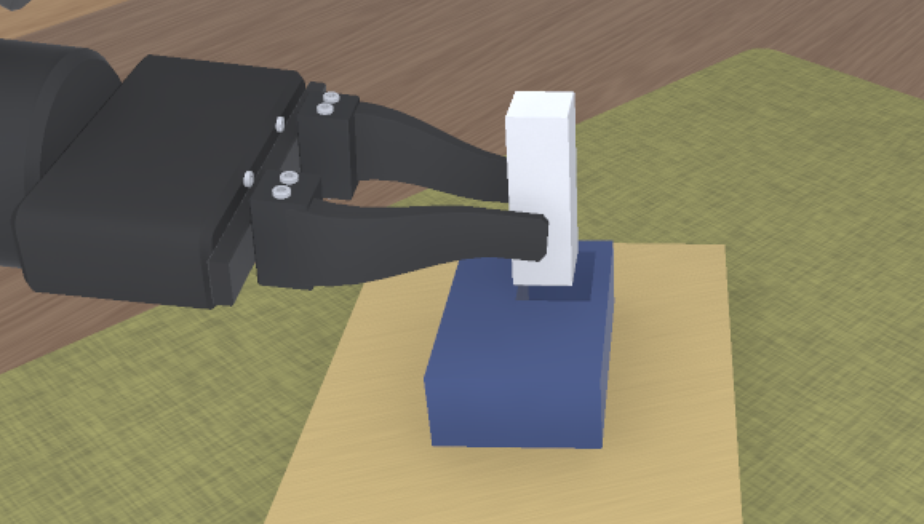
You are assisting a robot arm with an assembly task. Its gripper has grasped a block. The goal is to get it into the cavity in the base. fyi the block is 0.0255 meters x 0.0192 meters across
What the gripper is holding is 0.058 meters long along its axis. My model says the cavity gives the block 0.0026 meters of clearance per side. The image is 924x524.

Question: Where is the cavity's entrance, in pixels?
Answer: (556, 275)
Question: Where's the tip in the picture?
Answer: (546, 268)
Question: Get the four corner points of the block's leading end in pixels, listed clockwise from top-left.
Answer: (522, 251), (578, 251), (572, 286), (513, 285)
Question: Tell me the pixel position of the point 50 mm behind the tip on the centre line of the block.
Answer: (541, 128)
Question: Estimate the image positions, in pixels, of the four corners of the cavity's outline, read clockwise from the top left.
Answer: (525, 250), (595, 251), (590, 301), (515, 300)
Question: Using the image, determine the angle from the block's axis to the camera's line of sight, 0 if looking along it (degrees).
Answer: 63 degrees
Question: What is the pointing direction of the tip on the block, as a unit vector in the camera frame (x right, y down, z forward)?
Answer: [-0.01, 0.90, 0.44]
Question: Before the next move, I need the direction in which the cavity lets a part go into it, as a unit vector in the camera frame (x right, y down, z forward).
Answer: [-0.01, 0.85, 0.53]
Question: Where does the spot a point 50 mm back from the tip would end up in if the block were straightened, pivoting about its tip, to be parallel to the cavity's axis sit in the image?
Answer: (539, 134)
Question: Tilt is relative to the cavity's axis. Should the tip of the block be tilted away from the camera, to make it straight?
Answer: Yes
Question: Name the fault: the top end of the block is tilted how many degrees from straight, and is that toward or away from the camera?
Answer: 6 degrees away from the camera
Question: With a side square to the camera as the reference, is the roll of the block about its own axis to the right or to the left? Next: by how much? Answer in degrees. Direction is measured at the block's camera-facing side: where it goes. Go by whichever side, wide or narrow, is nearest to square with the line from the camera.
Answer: left, 7 degrees
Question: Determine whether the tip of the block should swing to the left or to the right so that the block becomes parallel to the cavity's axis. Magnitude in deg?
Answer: right, 1 degree
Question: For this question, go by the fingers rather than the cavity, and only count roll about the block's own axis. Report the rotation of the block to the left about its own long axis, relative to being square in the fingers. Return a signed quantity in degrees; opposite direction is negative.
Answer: 0
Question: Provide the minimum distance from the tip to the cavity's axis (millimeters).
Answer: 3.4 mm
